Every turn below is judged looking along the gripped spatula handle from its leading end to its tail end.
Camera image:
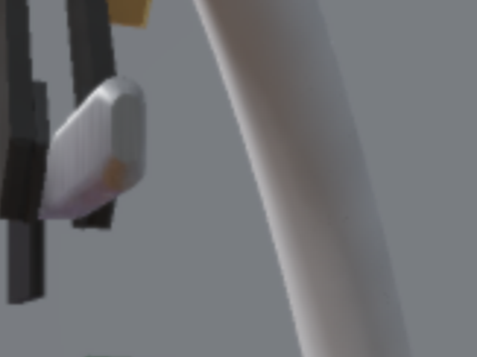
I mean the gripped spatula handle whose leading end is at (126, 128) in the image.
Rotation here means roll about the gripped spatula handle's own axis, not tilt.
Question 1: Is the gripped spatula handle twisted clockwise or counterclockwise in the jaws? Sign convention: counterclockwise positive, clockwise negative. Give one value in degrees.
5

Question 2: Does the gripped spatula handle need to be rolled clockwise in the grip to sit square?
yes
